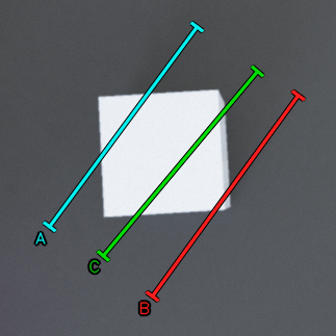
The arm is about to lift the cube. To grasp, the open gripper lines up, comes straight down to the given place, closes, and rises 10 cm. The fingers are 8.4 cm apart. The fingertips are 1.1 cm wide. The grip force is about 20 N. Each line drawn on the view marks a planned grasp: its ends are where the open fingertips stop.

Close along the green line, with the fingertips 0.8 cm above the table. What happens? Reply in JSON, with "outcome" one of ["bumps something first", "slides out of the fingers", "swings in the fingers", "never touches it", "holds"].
{"outcome": "holds"}
